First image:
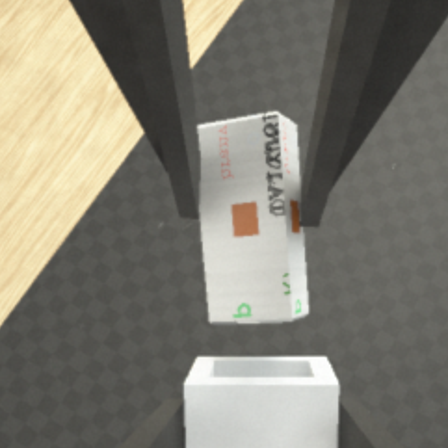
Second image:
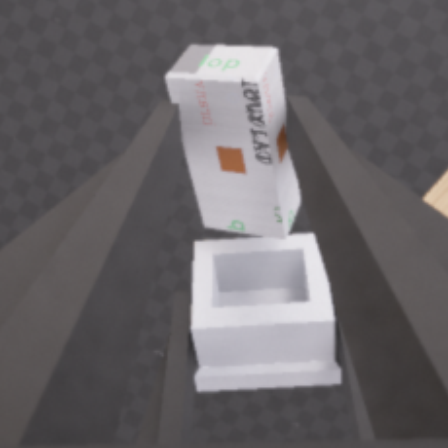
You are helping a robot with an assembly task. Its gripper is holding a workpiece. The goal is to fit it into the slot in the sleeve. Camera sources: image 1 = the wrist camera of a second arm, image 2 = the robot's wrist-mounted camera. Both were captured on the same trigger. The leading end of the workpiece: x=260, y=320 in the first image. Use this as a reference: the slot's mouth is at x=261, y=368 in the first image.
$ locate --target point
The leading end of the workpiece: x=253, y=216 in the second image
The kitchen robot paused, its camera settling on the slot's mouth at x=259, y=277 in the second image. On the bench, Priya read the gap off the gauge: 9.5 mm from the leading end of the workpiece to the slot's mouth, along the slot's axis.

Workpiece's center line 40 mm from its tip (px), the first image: x=246, y=152
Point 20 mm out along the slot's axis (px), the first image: x=261, y=282
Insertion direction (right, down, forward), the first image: [0.00, 0.97, 0.24]
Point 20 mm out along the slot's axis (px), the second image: x=253, y=222
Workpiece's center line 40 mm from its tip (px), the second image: x=225, y=84
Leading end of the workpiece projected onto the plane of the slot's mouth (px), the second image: x=255, y=240
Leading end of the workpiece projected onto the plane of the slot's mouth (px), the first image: x=260, y=357
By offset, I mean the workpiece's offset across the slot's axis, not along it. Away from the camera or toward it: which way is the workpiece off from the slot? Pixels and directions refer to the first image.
away
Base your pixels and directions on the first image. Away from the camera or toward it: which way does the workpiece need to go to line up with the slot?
toward
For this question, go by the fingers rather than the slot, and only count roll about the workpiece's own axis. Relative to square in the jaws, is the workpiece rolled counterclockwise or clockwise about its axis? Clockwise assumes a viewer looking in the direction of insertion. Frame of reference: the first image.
Clockwise
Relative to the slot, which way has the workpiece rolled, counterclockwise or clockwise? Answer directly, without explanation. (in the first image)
Clockwise
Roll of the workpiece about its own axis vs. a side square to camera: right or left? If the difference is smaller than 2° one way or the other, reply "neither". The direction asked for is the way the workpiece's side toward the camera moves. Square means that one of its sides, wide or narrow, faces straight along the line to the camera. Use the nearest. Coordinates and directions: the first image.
Left
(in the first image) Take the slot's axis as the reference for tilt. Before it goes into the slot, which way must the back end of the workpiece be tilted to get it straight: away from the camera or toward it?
The back end must be tilted 4° toward the camera.
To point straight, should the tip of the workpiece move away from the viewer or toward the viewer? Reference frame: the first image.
away
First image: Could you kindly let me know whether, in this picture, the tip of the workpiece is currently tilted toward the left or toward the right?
The tip is tilted toward the right.
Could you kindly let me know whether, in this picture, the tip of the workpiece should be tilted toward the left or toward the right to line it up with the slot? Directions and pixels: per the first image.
The tip should be tilted toward the left.
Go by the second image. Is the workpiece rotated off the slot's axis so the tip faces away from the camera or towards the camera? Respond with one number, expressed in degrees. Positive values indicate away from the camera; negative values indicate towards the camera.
-4
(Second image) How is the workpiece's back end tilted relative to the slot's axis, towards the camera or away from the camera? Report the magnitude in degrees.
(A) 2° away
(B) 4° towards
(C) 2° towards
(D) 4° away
D
